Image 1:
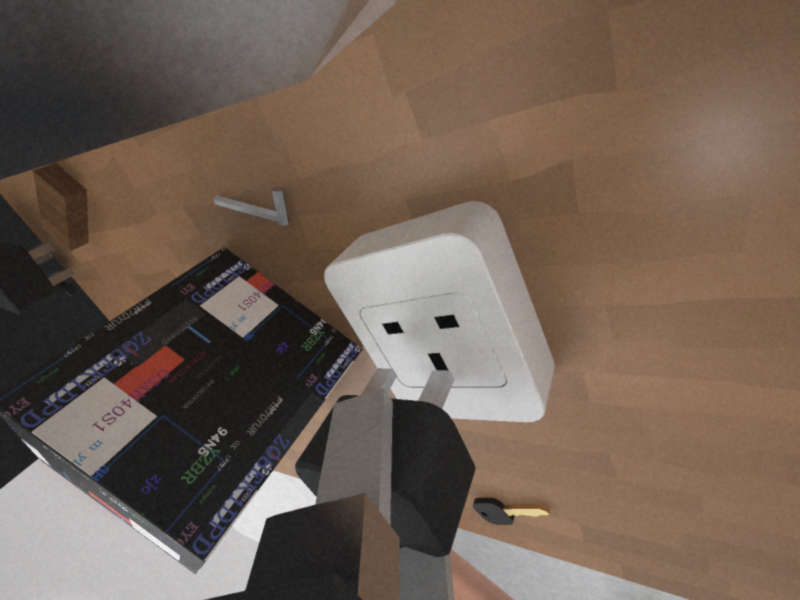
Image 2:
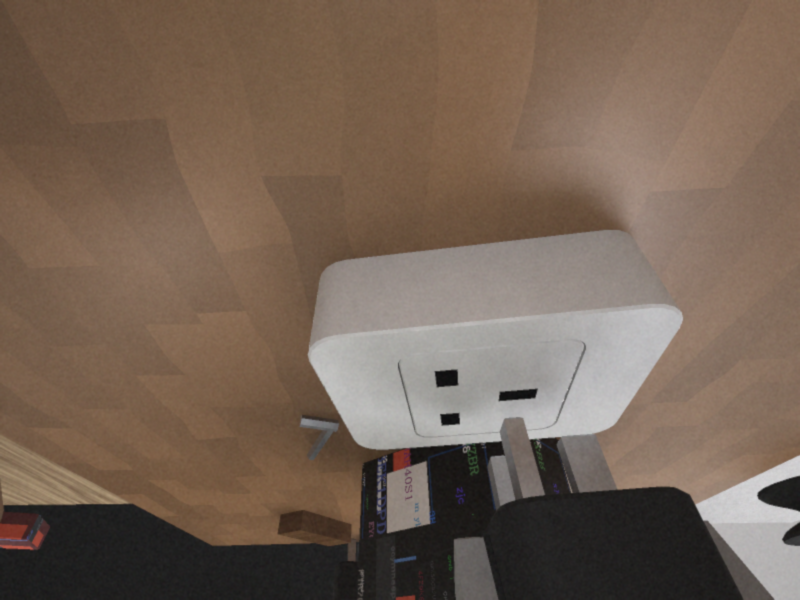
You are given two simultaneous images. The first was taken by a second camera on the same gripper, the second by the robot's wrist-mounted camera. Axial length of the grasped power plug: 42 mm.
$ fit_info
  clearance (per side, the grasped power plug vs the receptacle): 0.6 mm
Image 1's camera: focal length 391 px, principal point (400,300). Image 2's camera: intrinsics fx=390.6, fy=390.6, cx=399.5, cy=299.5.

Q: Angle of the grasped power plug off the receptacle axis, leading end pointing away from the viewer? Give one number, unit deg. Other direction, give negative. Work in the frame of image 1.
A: -1

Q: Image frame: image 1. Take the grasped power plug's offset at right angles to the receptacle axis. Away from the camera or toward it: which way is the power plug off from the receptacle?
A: away

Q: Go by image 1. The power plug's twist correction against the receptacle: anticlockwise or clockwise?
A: The twist correction is anticlockwise.

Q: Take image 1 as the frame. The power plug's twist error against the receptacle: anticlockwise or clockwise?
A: The twist error is clockwise.
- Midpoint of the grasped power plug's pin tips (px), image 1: (424,392)
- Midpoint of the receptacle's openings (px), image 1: (429,346)
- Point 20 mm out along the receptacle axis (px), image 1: (405,389)
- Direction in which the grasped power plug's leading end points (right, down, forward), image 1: [0.41, -0.60, 0.68]
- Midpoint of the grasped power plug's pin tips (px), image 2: (543,439)
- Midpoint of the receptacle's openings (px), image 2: (487,397)
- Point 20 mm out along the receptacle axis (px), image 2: (502,483)
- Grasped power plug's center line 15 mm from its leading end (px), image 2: (564,510)
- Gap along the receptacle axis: 10.3 mm
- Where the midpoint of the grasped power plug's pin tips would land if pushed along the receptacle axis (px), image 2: (532,399)
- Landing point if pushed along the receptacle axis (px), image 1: (435,371)

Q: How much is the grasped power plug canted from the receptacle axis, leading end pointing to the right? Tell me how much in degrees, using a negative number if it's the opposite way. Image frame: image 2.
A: -2

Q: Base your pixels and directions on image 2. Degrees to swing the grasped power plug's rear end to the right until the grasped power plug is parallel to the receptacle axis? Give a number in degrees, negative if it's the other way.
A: -2

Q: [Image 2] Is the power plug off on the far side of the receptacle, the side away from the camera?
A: Yes
